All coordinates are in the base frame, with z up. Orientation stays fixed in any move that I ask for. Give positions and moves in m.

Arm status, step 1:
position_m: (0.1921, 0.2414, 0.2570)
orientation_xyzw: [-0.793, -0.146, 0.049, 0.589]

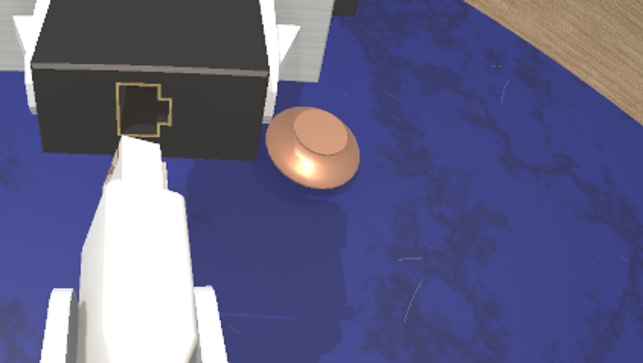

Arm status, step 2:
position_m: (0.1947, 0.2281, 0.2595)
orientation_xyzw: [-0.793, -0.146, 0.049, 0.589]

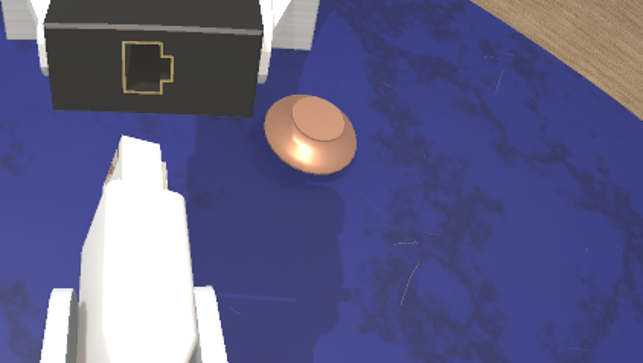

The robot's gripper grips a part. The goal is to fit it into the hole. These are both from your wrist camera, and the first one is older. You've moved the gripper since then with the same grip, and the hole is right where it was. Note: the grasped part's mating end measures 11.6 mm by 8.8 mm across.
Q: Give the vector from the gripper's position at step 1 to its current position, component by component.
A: (0.0026, -0.0133, 0.0025)
